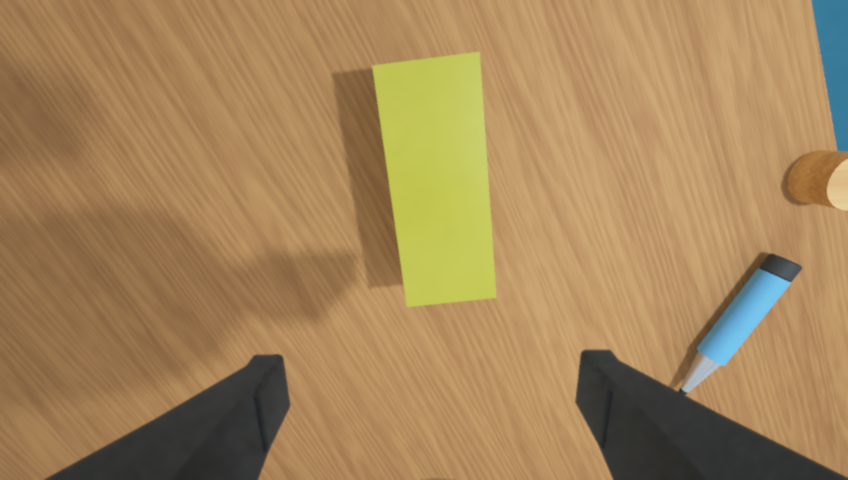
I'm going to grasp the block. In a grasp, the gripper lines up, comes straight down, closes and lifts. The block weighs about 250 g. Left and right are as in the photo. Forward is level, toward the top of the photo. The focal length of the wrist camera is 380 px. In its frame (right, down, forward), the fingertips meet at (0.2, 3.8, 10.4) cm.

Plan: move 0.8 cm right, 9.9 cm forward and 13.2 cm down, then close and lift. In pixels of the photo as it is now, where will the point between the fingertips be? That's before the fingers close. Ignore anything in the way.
(444, 60)

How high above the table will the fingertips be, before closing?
1.6 cm

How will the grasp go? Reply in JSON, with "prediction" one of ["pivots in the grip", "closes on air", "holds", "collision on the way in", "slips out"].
{"prediction": "holds"}
